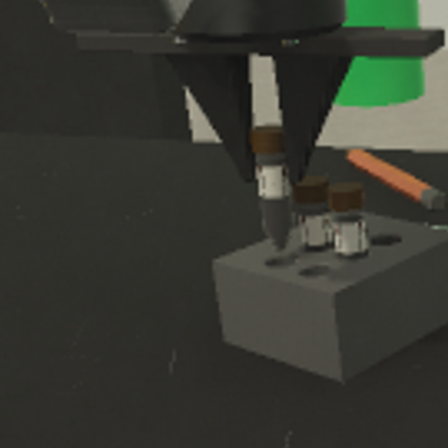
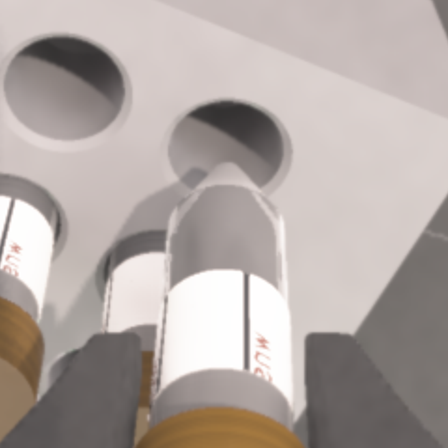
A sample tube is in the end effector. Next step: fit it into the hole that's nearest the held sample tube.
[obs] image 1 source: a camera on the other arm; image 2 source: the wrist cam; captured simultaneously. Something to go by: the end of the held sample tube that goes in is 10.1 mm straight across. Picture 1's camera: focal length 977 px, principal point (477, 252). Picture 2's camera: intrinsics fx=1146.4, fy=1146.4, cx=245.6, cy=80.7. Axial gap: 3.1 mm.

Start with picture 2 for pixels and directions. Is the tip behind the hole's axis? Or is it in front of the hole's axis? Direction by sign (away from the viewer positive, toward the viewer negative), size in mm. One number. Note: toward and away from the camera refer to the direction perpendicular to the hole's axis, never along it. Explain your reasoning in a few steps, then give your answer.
Picture 2: tip at (227, 173), hole at (226, 155)
Picture 1: tip at (281, 252), hole at (282, 260)
Let g be the gap along the axis, d the offset away from picture 2's camera, and s the offset to the right in picture 2
s ≈ 0.1 mm
In picture 2 it looks 1.7 mm out along the axis: 0.55 g + 0.84 d = 1.7
In picture 1 it looks 3.0 mm out along the axis: 0.94 g + 0.31 d + 0.13 s = 3.0
Solving: g = 3.2 mm, d = -0.1 mm
So: -0.1

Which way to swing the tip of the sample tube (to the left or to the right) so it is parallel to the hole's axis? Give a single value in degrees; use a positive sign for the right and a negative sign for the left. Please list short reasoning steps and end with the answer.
Tip at (227, 173)
30 mm back along its center line: (221, 411)
If it were straight, that would be at (236, 410)
The difference has a component of 15.0 px to the left
At about 14.12 px/mm, that's 15.0 / 14.12 = 1.1 mm
Its back end leans asin(1.1 / 30) = 2° that way, so its tip points to the right
So: -2
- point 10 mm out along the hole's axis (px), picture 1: (278, 232)
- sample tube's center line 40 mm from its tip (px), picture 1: (269, 135)
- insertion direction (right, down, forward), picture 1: [0.05, 0.94, 0.35]
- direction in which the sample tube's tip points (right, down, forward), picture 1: [0.02, 0.94, 0.35]
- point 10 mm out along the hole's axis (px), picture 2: (228, 217)
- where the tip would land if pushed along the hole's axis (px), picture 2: (226, 155)
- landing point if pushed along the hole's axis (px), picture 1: (282, 260)
